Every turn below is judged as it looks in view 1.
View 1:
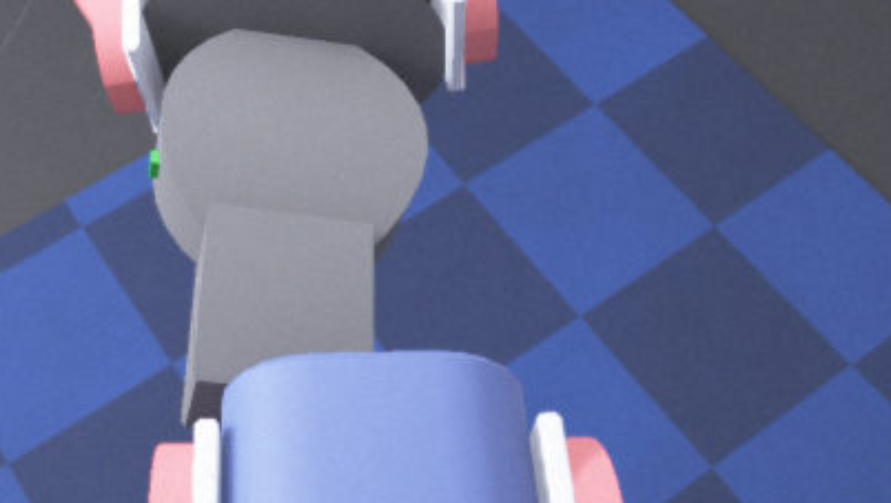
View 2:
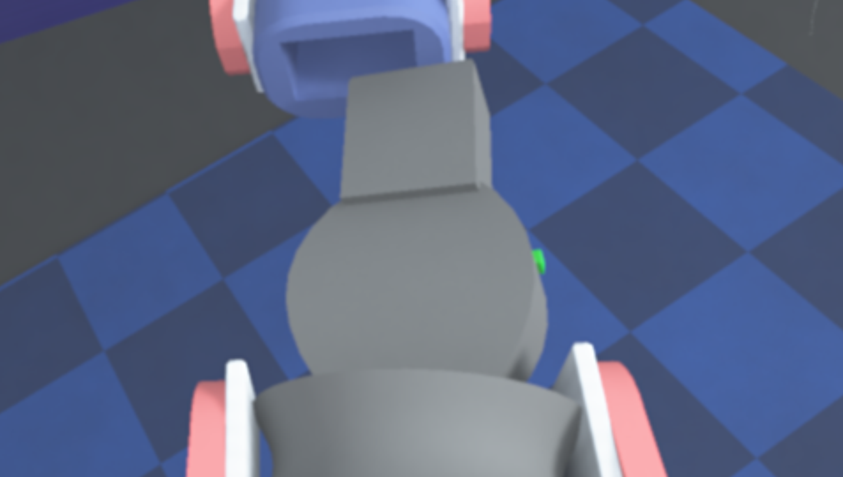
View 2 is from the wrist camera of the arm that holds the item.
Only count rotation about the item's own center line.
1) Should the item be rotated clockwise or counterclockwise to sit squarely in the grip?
counterclockwise
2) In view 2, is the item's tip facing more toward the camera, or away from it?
away
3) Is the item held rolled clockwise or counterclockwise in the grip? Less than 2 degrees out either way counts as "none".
clockwise
